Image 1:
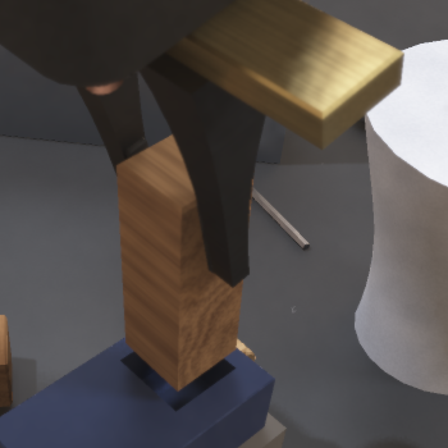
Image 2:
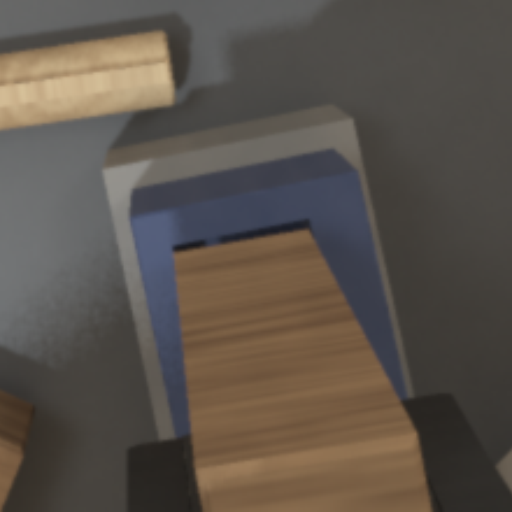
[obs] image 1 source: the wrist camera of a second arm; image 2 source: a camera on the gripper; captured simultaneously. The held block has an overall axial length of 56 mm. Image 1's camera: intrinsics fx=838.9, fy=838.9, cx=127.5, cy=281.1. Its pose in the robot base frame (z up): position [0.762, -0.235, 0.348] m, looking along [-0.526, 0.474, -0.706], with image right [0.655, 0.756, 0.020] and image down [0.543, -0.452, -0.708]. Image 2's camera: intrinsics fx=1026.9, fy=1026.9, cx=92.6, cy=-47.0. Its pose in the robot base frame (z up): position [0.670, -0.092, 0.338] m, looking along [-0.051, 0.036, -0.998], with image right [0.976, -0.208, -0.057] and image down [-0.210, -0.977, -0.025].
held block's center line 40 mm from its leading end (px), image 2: [297, 462]
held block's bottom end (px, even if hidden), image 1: [180, 348]
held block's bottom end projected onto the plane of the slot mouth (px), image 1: [179, 360]
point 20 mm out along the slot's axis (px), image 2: [271, 353]
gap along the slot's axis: 5 mm
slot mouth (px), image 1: [177, 364]
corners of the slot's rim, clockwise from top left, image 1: [119, 360], [179, 321], [236, 368], [176, 411]
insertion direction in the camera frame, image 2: [0.06, 0.02, 1.00]
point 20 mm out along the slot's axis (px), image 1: [183, 307]

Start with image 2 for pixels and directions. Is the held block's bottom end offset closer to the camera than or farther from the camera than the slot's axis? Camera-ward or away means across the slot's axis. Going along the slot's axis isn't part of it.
closer

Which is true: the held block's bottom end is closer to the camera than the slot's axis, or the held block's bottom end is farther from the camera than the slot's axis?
closer

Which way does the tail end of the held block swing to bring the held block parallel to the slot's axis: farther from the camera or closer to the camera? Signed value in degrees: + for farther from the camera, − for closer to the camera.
-3.7

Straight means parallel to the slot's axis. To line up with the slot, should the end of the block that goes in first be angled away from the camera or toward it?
away
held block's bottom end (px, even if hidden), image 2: [252, 305]
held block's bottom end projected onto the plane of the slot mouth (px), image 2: [249, 295]
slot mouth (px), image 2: [255, 301]
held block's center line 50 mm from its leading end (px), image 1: [184, 187]
